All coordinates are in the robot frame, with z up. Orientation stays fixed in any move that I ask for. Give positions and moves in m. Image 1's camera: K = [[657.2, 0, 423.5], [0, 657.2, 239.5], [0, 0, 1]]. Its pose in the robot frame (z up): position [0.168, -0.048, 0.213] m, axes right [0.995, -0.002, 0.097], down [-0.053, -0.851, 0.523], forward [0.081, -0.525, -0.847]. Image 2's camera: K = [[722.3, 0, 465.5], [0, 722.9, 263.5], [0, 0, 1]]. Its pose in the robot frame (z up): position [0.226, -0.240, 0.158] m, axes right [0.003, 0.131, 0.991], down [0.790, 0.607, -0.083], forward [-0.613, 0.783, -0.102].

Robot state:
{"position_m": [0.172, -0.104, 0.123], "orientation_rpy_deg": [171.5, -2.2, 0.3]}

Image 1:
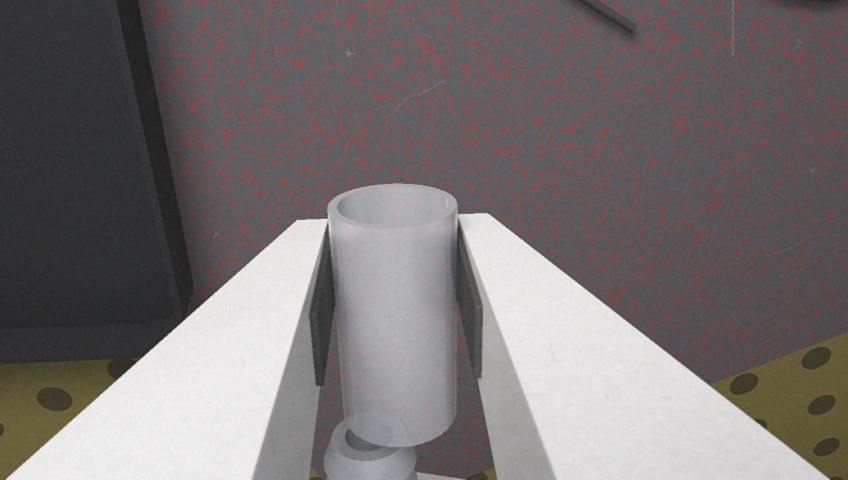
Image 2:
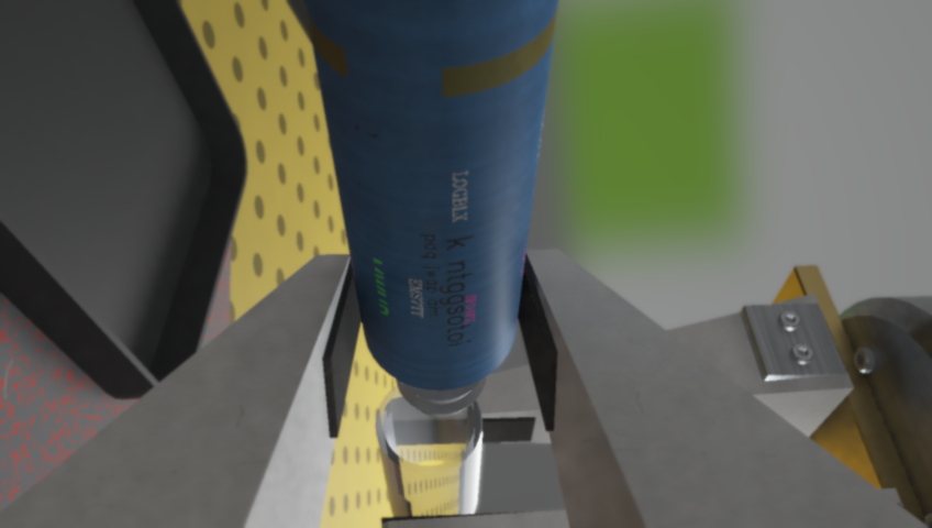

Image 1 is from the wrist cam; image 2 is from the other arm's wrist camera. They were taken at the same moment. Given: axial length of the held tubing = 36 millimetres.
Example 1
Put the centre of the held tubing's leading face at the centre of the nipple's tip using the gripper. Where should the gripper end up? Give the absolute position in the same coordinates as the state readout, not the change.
[0.167, -0.107, 0.125]
